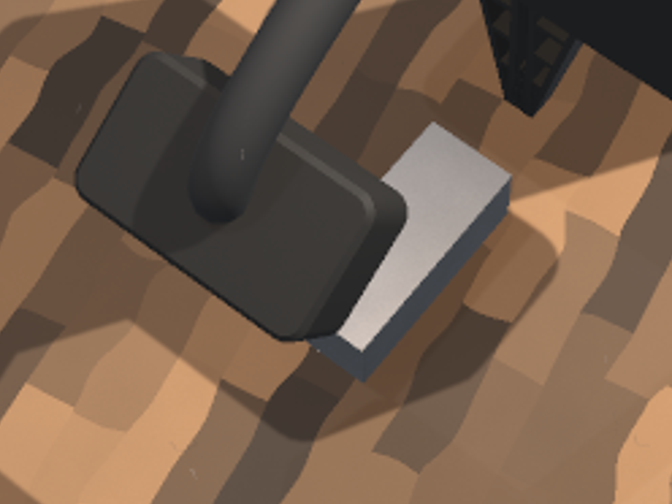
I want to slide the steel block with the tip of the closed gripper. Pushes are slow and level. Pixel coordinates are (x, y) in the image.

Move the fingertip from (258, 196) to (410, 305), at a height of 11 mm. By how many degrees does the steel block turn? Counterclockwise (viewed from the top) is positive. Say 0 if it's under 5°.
43
